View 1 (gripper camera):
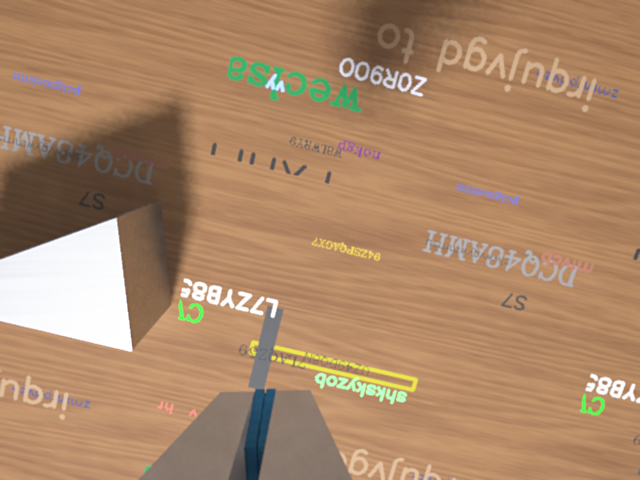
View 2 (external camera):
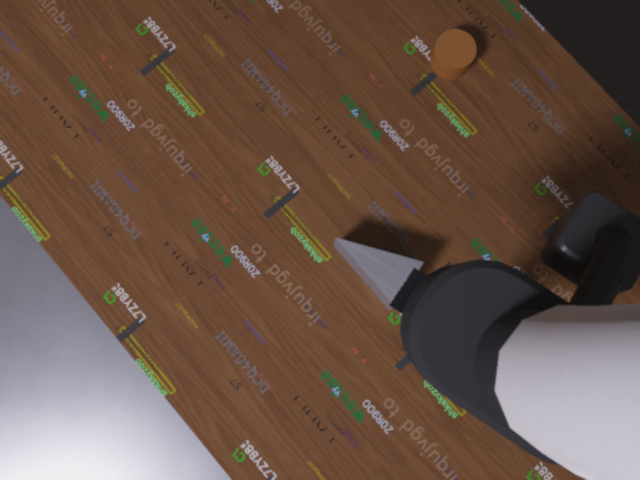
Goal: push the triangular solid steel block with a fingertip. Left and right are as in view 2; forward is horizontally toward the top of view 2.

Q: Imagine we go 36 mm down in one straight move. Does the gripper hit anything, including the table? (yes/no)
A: no
